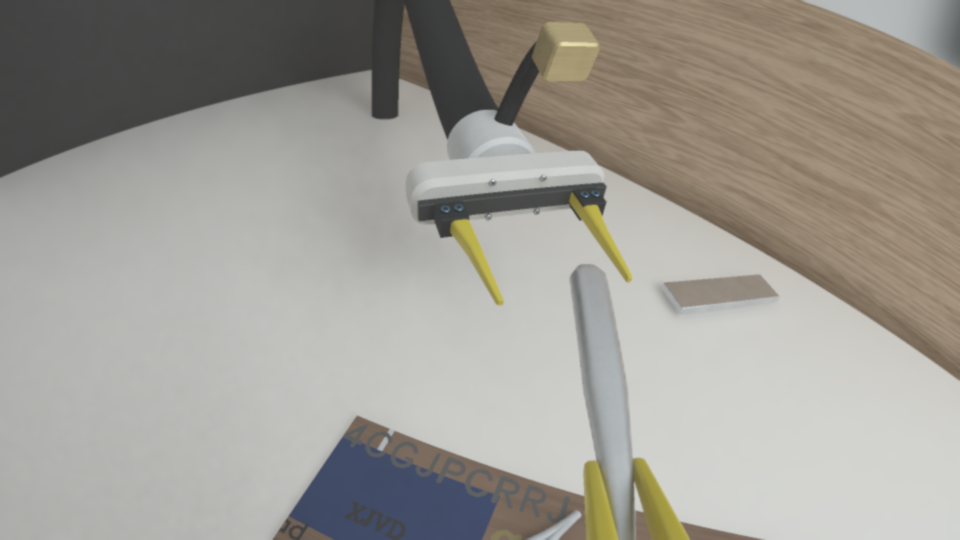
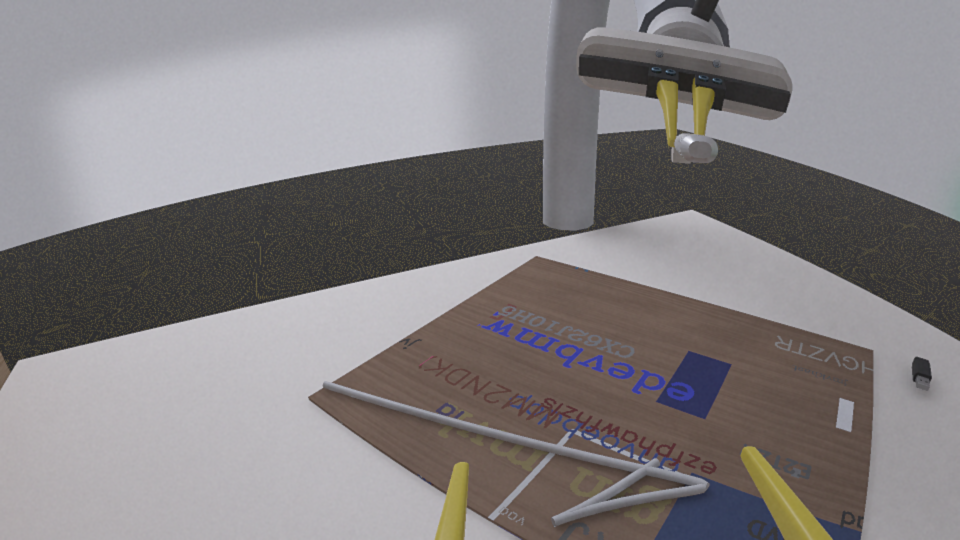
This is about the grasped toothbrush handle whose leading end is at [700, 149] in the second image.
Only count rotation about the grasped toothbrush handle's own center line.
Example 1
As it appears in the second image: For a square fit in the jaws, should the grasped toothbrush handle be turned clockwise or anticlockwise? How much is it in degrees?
clockwise, 6.3°
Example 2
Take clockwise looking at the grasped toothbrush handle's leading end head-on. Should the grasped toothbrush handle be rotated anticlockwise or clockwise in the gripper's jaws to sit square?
clockwise
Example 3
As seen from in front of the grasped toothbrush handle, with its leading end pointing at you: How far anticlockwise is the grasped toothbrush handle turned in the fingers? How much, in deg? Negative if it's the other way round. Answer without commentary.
6.3
